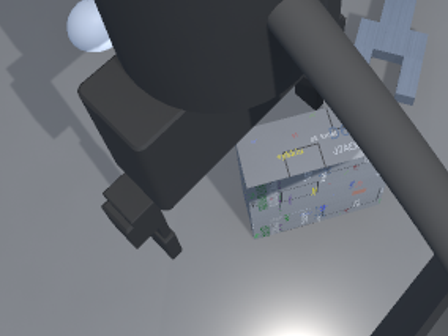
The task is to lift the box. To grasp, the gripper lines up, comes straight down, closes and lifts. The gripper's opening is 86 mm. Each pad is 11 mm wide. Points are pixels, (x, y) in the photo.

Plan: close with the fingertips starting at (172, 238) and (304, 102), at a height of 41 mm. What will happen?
It slips out as the fingers close.
